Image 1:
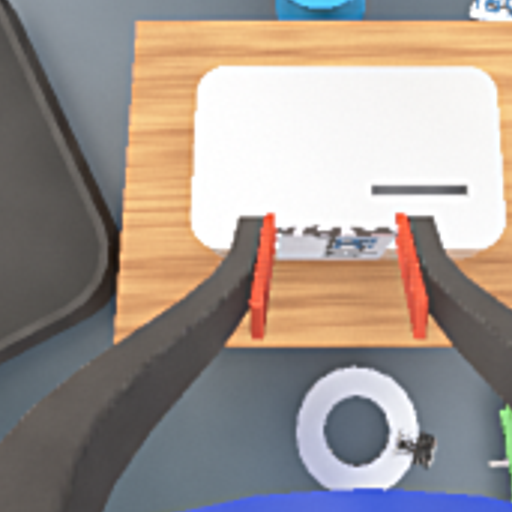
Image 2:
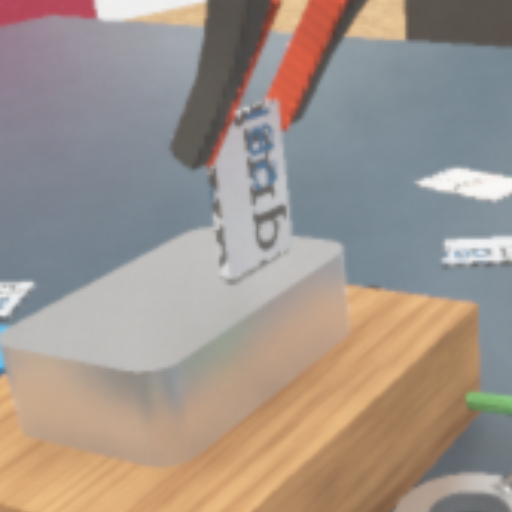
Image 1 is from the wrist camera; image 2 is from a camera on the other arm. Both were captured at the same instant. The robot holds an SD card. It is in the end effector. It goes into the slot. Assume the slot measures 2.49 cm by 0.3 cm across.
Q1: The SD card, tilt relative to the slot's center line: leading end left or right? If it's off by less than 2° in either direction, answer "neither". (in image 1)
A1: Left
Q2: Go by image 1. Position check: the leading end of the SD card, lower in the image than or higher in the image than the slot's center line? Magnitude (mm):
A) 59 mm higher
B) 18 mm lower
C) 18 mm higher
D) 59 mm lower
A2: B
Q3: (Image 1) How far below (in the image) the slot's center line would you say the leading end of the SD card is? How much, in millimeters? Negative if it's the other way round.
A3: 18
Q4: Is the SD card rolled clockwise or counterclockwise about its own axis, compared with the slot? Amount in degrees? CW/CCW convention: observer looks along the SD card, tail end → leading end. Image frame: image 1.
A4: 0°
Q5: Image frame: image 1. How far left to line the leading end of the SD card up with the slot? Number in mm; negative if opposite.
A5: -24
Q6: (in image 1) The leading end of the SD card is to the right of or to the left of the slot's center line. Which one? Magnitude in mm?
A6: 24 mm left
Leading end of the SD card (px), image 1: [327, 254]
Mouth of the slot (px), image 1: [420, 190]
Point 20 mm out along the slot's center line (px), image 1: [430, 172]
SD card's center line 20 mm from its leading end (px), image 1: [333, 240]
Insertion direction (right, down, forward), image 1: [0.00, 0.28, 0.96]
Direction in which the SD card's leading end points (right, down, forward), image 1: [-0.06, 0.30, 0.95]
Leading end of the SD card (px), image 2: [258, 263]
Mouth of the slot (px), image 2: [259, 266]
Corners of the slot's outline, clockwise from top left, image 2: [224, 283], [281, 248], [291, 249], [234, 285]
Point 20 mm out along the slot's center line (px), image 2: [248, 185]
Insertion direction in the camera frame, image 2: [0.07, 0.87, 0.49]
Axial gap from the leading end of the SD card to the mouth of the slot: 12 mm
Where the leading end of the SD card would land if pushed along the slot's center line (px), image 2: [265, 313]
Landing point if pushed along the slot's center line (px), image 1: [327, 260]
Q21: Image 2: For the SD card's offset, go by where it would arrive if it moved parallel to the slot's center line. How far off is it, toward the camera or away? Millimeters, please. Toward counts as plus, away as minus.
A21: +30 mm
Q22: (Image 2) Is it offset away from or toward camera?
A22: Toward
